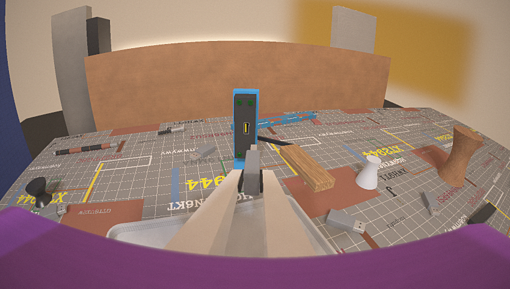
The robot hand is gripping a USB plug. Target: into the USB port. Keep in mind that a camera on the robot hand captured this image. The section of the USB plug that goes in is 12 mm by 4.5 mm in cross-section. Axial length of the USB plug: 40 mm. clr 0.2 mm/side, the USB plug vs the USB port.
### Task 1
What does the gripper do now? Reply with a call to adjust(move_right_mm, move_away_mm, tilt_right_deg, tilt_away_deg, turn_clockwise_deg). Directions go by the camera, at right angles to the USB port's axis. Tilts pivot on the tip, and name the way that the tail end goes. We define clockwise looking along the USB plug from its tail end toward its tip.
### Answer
adjust(-8.6, 12.9, 0, 0, 1)

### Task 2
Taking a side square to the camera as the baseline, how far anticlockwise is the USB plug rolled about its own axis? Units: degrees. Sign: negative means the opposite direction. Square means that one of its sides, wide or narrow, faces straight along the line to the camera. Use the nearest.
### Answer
4
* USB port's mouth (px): (246, 128)
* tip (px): (254, 151)
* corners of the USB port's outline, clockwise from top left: (244, 122), (248, 122), (248, 133), (244, 133)
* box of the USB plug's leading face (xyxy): [250, 144, 257, 158]
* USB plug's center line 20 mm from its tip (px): (252, 166)
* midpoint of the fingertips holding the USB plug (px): (252, 172)
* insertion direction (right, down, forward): [0.02, -0.45, 0.89]

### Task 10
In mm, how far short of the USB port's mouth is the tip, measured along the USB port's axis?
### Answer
Hard to tell at this size: probably 64 to 88 mm. A closer look would settle it.
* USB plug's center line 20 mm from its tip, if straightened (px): (253, 166)
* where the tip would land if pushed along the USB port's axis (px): (255, 117)
